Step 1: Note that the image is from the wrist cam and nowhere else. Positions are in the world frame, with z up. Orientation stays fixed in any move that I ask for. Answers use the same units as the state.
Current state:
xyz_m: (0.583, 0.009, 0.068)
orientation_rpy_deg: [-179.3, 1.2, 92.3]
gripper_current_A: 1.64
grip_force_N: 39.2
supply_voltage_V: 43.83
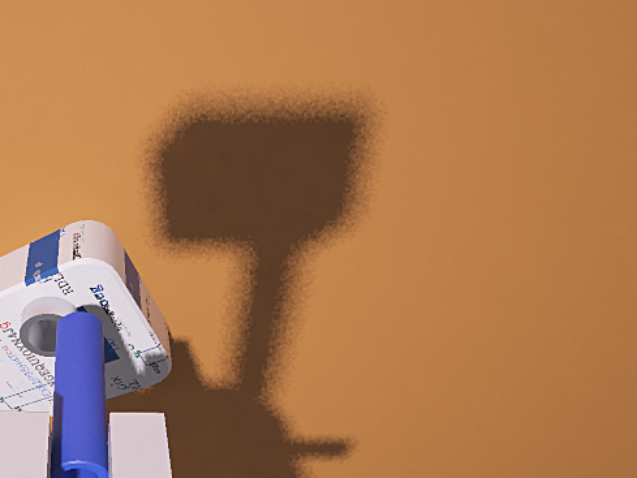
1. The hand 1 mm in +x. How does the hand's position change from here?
(0.001, 0.000, 0.000)
